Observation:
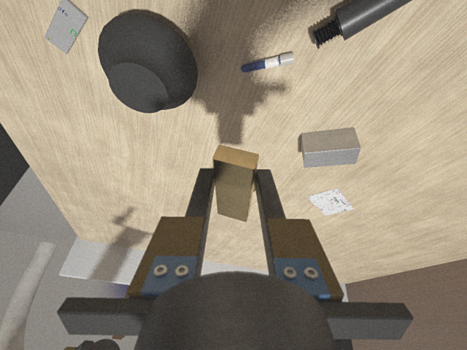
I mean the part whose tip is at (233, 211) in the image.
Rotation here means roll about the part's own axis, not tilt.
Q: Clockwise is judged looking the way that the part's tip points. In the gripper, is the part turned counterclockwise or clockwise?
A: Clockwise
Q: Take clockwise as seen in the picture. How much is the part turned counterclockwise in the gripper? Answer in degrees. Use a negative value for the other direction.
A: -17
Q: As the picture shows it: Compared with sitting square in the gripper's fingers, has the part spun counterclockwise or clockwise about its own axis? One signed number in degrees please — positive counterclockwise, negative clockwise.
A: -17
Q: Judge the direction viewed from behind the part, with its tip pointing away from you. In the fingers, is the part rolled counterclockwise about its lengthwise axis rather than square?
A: No
